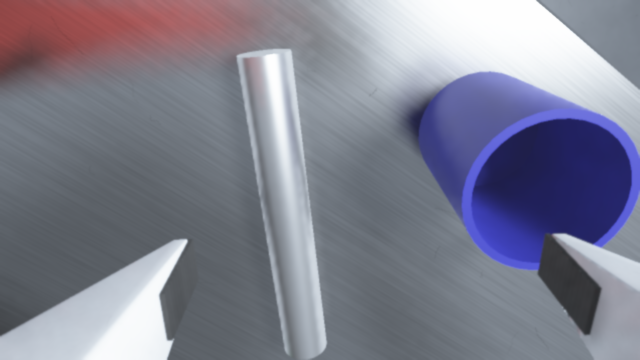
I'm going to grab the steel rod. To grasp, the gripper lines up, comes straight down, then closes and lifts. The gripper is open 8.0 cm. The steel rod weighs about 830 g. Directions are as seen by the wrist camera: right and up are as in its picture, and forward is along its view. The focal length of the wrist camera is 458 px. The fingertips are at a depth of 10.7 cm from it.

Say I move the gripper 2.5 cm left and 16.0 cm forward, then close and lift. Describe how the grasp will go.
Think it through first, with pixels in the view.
Open fingertips: [228, 212] and [365, 209]
Their height above the table: 0.8 cm
Way in: clear.
The fingers overlap it by 1.9 cm from their tips.
Width at the pads: 2.7 cm
Once gripped, the pads press on it head-on.
Weight: about 830 g
Center of mass: [287, 217], 0.1 cm horizontally from the middle of where it's gripped
The pads can hold that.
Answer: It's held firmly, and lifts cleanly.
